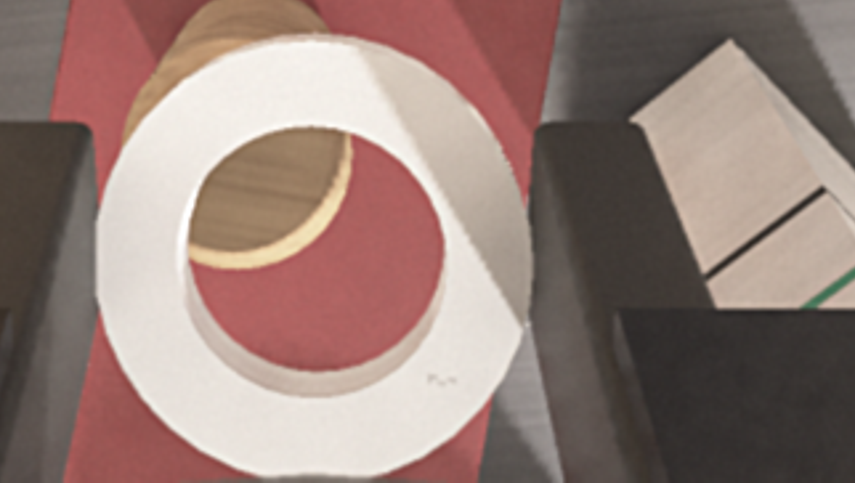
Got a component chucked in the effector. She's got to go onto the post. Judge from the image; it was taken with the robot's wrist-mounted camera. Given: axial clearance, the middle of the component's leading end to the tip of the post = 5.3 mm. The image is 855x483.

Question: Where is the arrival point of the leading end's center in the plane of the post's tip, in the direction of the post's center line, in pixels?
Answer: (315, 221)
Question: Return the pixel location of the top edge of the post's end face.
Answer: (235, 66)
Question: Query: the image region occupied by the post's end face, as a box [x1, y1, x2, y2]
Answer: [142, 66, 327, 252]
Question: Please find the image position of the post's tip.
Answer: (235, 159)
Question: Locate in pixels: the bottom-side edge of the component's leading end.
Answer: (315, 452)
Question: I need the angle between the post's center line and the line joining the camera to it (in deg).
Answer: 14
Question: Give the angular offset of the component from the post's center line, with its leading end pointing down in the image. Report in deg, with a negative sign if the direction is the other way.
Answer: 1
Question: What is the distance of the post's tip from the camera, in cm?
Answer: 10.6 cm
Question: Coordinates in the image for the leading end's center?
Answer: (315, 242)
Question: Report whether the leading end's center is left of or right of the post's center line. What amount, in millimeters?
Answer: 6.1 mm right
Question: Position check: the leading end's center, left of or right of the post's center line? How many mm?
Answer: 6.1 mm right
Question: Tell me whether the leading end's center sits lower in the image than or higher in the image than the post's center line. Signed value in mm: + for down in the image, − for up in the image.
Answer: 4.8
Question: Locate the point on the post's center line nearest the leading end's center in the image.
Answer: (230, 176)
